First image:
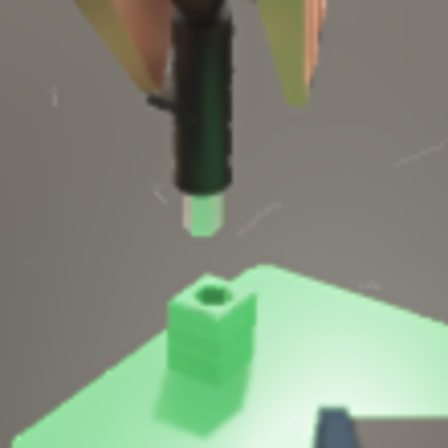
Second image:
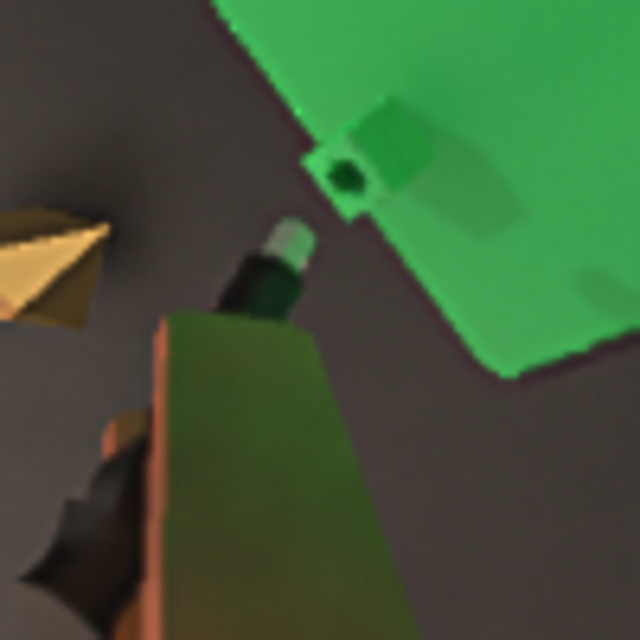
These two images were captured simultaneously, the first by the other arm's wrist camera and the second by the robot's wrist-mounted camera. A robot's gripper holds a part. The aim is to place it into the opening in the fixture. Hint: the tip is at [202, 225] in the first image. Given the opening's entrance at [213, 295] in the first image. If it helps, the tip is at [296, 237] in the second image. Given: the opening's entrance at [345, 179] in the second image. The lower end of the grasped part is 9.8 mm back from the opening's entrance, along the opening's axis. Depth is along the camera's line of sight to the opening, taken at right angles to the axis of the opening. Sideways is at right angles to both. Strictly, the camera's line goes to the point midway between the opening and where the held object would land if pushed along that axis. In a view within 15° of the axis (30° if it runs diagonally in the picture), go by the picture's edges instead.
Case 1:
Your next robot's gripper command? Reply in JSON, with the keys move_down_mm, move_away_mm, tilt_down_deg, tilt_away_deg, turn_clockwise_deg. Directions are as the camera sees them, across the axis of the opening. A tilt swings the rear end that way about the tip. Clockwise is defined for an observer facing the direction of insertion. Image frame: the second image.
{"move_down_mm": -1.1, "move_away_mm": -1.4, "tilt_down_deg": -12, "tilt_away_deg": 3, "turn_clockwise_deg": 0}
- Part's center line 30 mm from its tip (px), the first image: [201, 10]
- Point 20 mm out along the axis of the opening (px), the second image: [240, 271]
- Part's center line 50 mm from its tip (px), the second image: [75, 600]
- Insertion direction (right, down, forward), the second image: [0.66, -0.48, 0.58]
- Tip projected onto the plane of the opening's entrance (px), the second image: [345, 193]
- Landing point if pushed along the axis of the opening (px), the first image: [199, 296]
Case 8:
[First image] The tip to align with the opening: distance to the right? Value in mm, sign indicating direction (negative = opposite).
1.7
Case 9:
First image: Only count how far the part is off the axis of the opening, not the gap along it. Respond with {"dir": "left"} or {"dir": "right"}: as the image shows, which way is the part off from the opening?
{"dir": "left"}
